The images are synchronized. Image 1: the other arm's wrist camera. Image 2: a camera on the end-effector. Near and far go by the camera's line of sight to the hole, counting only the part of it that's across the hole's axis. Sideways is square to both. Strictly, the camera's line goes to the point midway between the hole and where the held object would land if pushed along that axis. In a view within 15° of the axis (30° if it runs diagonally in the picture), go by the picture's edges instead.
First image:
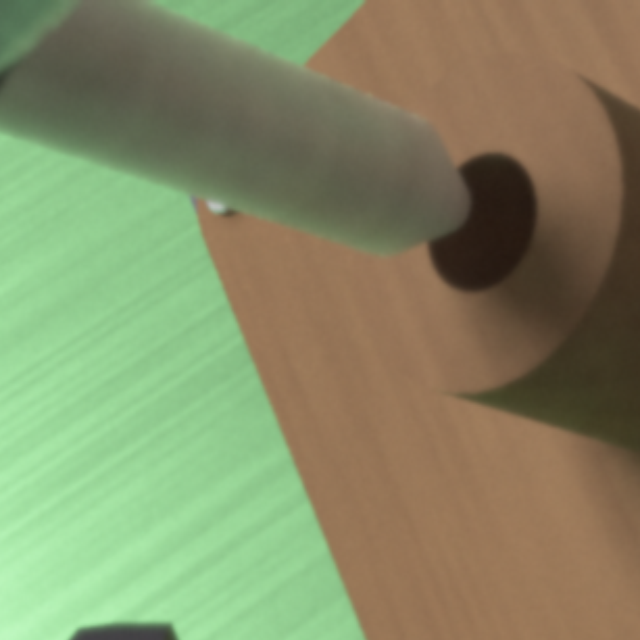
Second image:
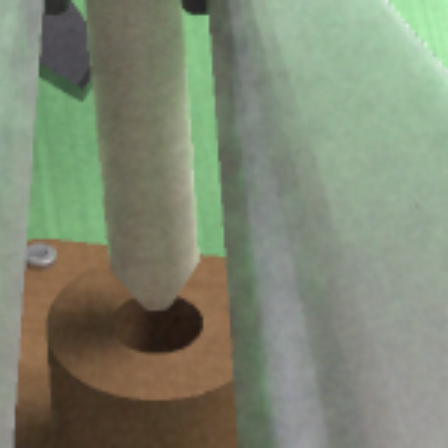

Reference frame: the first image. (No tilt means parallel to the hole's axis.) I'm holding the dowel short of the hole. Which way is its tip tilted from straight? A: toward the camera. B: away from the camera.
B
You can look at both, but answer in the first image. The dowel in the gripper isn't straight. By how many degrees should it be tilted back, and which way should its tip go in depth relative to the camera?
2°, tip toward the camera
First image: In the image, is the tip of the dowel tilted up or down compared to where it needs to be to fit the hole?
up
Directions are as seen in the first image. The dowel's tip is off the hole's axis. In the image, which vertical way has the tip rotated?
Up
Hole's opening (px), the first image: (481, 222)
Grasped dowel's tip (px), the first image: (449, 205)
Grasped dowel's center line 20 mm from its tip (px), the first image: (222, 120)
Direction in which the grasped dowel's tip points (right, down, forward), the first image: [0.52, 0.07, 0.85]
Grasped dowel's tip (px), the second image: (156, 300)
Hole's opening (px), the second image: (157, 323)
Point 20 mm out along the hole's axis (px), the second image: (155, 173)
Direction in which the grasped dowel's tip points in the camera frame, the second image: [0.07, 0.91, 0.41]
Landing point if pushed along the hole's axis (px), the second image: (157, 324)
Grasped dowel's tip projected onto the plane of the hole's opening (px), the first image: (483, 220)
